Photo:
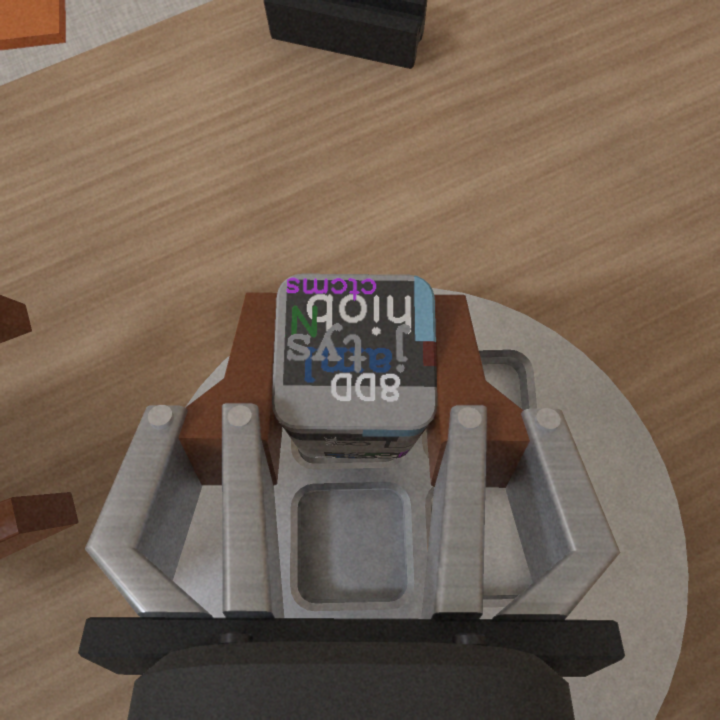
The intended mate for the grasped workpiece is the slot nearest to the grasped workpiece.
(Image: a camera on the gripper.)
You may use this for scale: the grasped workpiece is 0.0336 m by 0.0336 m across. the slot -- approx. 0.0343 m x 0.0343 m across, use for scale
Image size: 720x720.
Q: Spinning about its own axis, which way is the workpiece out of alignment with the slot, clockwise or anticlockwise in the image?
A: It's out clockwise.
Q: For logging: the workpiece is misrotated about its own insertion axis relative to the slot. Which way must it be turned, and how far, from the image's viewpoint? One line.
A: counterclockwise 2 degrees
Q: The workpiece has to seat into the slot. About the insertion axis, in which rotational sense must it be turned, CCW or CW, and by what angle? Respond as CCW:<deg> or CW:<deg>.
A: CCW:2
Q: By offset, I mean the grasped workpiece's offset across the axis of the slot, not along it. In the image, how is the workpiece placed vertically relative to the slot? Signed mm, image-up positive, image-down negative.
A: -1 mm
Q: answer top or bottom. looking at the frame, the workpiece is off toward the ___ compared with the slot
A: bottom
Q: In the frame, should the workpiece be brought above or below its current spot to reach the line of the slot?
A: Above
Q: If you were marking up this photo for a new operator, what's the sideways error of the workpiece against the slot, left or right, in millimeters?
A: Right, 3 mm
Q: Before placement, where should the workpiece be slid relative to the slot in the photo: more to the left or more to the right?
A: It should be slid more to the left.
